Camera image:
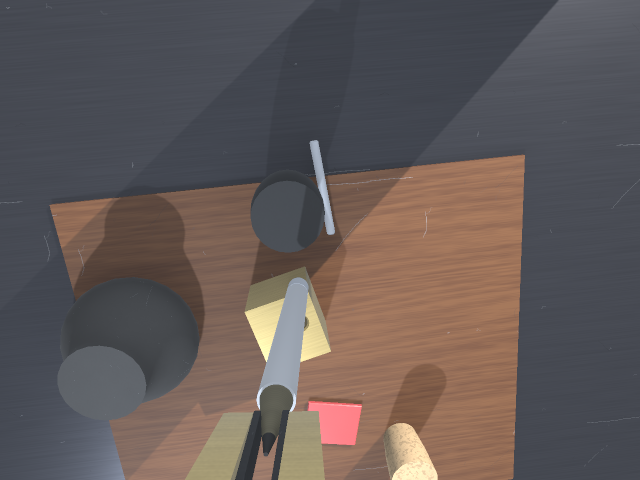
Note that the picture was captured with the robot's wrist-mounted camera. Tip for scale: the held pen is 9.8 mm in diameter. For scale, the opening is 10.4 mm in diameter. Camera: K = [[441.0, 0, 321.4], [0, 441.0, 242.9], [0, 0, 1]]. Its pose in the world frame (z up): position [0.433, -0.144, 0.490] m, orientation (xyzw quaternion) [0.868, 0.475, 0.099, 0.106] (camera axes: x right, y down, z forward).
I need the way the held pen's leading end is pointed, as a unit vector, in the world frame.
[0.13, 0.00, -0.99]
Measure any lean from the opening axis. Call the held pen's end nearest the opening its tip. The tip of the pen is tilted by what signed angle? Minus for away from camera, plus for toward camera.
-7°
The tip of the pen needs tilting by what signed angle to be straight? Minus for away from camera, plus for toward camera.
+7°
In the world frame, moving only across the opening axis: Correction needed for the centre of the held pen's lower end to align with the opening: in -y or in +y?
-y
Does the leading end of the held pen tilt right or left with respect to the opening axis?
right
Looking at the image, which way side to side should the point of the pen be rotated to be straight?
Left
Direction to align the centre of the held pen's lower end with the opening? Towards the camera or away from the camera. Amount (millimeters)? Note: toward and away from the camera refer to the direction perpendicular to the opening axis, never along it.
away, 38.1 mm
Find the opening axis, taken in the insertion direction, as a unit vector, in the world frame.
[0.00, 0.00, -1.00]
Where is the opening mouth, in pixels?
(298, 323)
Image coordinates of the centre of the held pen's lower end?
(298, 286)
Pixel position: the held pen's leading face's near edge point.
(298, 279)
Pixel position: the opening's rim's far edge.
(299, 331)
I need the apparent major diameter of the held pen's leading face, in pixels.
16 px
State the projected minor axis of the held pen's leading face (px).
15 px
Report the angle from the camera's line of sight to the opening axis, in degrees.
26°
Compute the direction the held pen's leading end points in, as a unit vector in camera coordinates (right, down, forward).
[0.00, -0.17, 0.99]
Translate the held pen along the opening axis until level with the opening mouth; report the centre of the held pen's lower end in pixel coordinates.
(297, 262)
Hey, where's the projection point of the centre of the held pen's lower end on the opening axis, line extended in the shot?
(300, 356)
